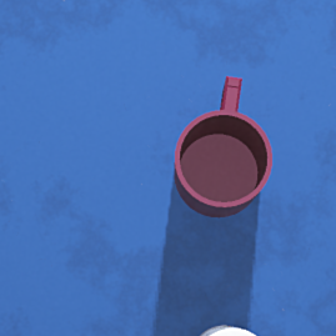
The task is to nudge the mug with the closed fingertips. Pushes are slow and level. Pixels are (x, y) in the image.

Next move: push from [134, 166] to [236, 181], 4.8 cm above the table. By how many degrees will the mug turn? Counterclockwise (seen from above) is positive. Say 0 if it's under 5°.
33
